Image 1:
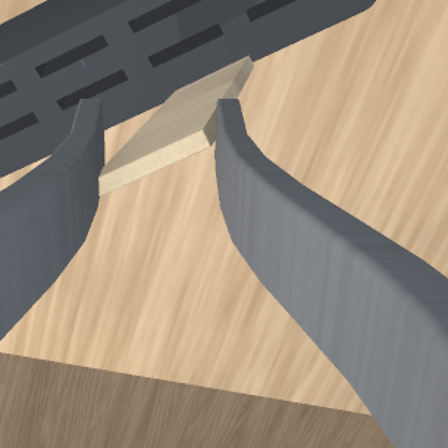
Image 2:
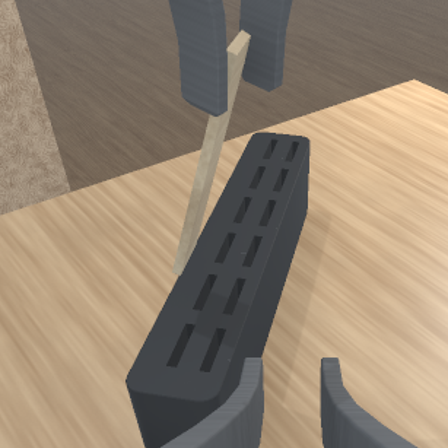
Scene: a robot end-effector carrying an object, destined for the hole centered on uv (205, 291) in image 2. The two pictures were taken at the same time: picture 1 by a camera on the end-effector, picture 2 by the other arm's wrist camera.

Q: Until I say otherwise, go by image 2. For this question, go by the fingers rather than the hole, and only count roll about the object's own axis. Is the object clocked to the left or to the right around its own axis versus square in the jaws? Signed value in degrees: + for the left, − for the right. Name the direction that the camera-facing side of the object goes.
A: -28
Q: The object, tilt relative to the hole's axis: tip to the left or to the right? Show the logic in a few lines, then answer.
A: Tip at (184, 257)
50 mm back along its center line: (213, 143)
If it were straight, that would be at (166, 137)
The difference has a component of 45.6 px to the right
At about 2.91 px/mm, that's 45.6 / 2.91 = 15.7 mm
Its rear end leans asin(15.7 / 50) = 18° that way, so its tip points to the left
So: left
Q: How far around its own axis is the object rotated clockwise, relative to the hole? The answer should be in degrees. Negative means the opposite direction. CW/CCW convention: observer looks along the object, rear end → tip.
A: -2
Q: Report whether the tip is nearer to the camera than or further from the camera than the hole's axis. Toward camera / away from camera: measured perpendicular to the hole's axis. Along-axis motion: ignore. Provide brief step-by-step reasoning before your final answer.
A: Image 2: tip at (184, 257), hole at (205, 291)
Image 1: tip at (214, 78), hole at (185, 46)
Let g be the gap along the axis, d the offset away from image 2's camera, and s the offset to the right in image 2
s ≈ -6.8 mm
In image 2 it looks 14.4 mm out along the axis: 0.78 g + 0.62 d + 0.01 s = 14.4
In image 1 it looks 7.8 mm across the axis (right is positive): -0.72 d - 0.7 s = 7.8
Solving: g = 21.9 mm, d = -4.2 mm
So: nearer
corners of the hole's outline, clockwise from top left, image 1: (147, 57), (218, 23), (224, 34), (153, 68)
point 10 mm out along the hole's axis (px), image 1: (186, 58)
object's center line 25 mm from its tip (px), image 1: (200, 97)
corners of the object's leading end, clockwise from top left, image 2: (188, 241), (196, 244), (180, 276), (171, 272)
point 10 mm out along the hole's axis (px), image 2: (203, 273)
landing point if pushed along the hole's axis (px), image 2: (190, 299)
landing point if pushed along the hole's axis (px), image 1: (210, 49)
